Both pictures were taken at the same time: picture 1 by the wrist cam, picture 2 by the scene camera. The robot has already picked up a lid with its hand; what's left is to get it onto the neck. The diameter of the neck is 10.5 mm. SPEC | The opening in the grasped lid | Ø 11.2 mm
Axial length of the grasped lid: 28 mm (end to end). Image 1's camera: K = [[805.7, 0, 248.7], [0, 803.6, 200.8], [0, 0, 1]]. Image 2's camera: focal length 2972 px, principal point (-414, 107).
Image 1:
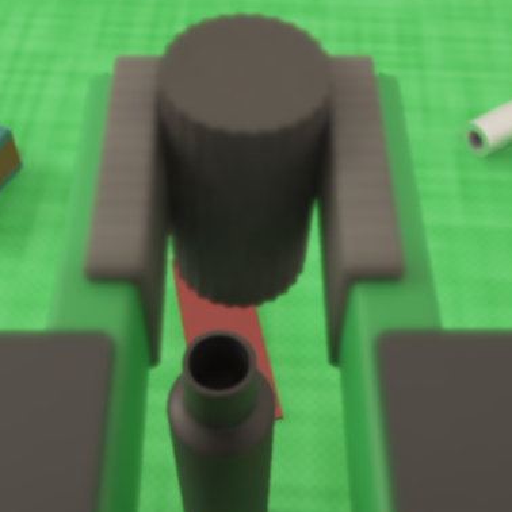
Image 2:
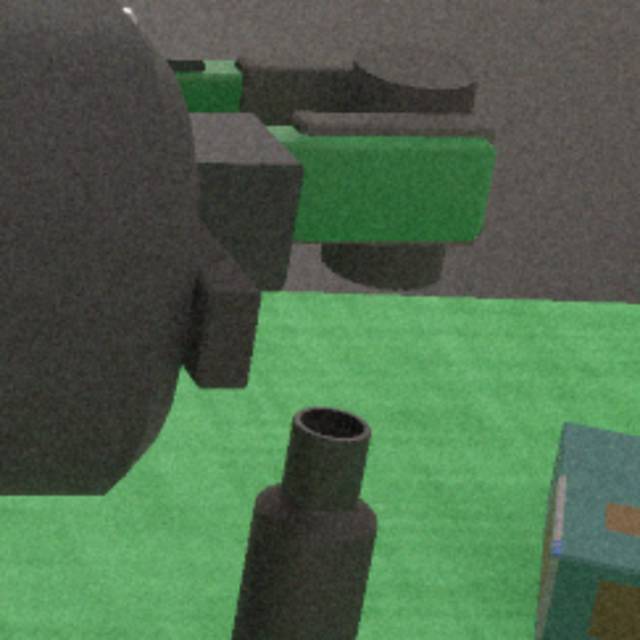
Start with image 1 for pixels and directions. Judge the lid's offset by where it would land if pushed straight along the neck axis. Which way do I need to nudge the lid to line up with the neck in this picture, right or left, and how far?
Left, 2.9 mm
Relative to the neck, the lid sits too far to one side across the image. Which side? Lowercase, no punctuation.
right
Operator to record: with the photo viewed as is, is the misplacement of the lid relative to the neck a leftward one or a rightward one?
Rightward
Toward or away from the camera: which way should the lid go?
Toward the camera
